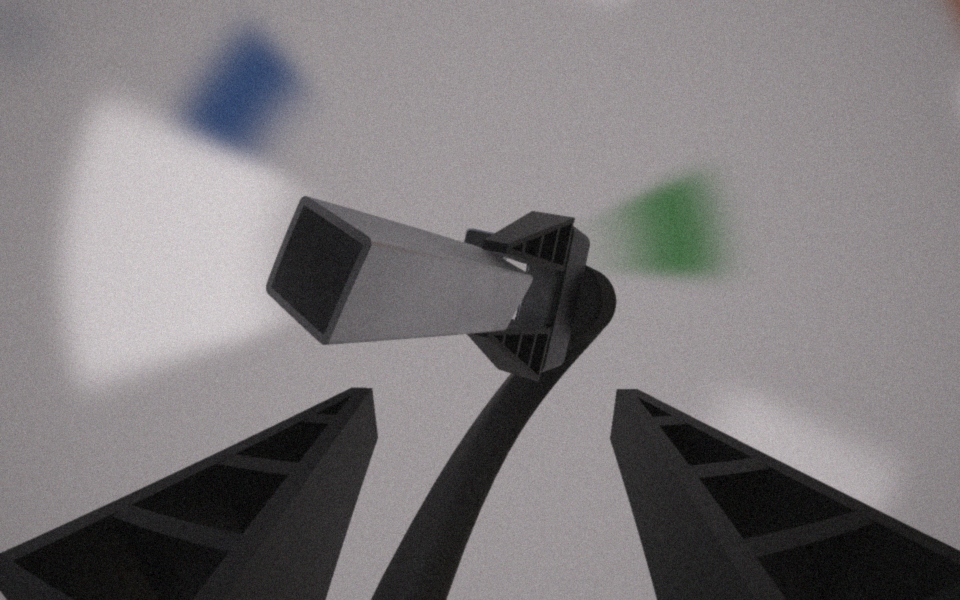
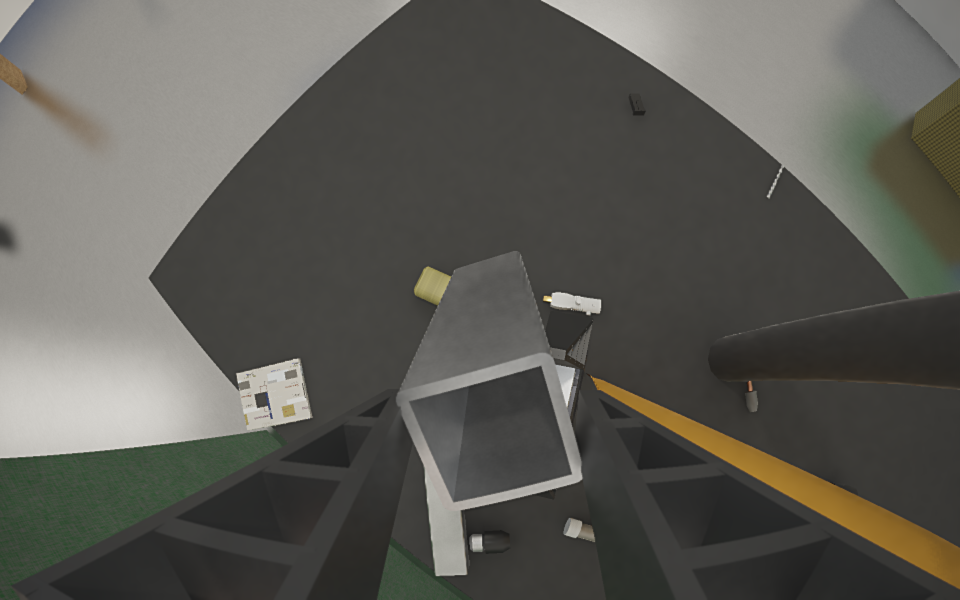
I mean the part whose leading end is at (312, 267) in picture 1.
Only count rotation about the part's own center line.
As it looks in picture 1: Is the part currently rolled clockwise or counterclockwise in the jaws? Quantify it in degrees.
Clockwise, 17 degrees

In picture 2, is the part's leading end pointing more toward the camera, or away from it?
Away

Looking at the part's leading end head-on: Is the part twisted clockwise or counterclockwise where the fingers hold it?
Clockwise
